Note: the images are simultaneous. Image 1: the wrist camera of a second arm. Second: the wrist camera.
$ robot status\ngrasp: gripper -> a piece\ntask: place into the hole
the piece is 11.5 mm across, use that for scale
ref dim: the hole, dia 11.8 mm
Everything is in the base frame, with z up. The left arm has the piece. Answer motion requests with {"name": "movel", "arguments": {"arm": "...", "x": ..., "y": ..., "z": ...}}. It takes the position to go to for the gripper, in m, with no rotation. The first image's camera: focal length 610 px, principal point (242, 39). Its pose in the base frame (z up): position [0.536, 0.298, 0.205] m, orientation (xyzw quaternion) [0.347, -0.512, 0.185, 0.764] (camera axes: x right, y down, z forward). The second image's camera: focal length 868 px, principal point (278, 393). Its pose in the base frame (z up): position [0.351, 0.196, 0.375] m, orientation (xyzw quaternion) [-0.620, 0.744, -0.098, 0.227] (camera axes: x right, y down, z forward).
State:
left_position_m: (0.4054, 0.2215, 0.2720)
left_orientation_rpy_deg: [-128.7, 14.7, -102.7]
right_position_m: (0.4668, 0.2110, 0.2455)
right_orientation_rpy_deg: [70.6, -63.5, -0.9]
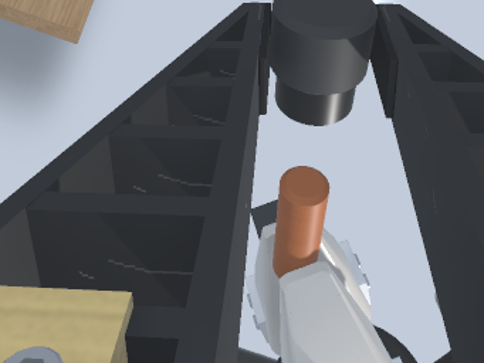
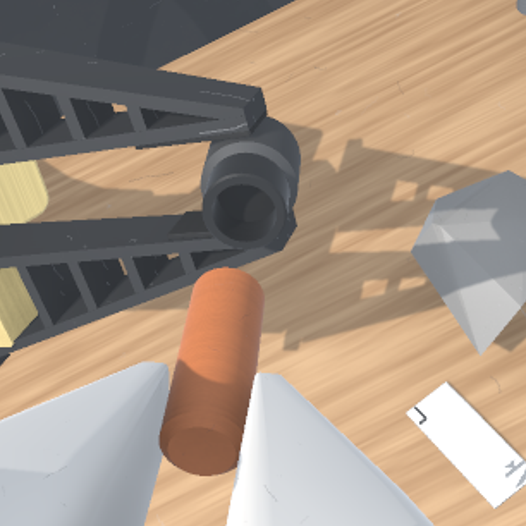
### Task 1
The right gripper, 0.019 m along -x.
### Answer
{"name": "movel", "arguments": {"arm": "right", "x": 0.4478, "y": 0.2110, "z": 0.2455}}
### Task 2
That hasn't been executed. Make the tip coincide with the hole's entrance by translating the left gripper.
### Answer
{"name": "movel", "arguments": {"arm": "left", "x": 0.4293, "y": 0.2192, "z": 0.2612}}
